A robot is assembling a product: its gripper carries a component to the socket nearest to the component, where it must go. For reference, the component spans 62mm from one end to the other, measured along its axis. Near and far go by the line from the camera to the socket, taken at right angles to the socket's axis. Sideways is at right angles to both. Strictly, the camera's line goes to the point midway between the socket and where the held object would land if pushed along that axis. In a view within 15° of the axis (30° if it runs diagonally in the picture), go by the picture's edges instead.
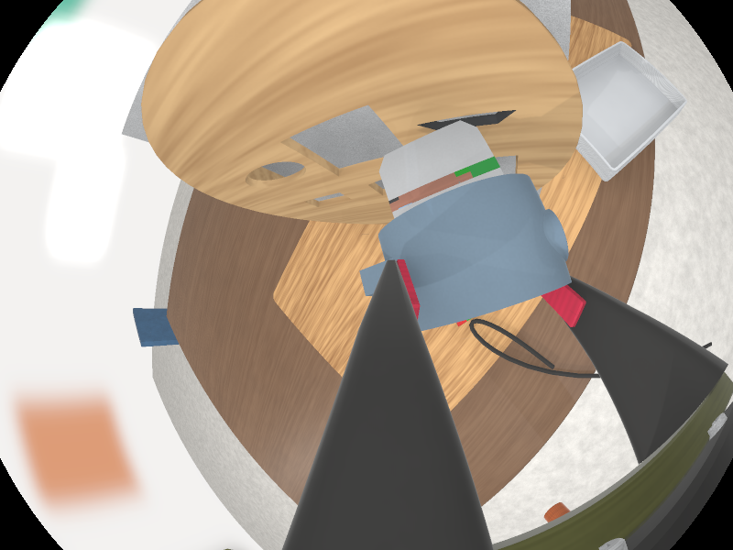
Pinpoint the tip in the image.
[424, 141]

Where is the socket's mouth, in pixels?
[467, 121]

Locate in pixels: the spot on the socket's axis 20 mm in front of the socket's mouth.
[474, 166]

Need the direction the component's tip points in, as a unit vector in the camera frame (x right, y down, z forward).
[-0.24, -0.95, 0.21]

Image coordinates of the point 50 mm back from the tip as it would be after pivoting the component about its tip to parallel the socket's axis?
[428, 281]

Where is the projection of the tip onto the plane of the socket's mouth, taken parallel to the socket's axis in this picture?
[422, 122]

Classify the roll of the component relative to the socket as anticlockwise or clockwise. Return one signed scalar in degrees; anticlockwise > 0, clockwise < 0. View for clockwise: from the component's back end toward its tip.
-1

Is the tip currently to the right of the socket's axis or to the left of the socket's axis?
left

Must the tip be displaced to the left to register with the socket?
no

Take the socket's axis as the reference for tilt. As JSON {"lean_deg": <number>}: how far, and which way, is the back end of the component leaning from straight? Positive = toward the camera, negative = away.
{"lean_deg": 3}

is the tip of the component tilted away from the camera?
yes

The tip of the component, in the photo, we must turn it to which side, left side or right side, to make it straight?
right

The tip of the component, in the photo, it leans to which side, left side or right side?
left
